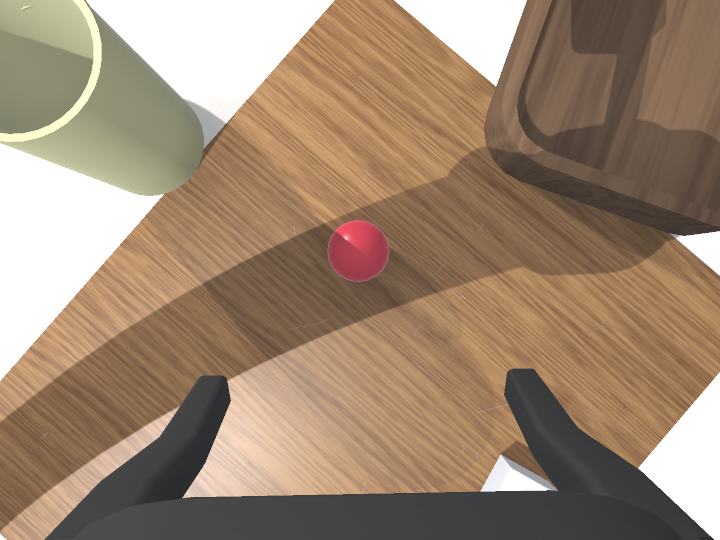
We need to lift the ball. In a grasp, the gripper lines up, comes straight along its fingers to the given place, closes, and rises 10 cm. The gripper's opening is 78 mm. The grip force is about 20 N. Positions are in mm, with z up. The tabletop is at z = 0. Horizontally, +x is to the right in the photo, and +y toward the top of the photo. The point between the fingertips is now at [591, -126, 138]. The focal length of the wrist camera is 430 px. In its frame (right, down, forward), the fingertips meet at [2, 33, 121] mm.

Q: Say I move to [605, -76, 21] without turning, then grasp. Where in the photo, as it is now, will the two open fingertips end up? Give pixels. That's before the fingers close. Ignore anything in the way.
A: [320, 245] and [460, 242]

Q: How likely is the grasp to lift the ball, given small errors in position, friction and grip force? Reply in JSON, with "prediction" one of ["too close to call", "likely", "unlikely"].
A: {"prediction": "likely"}
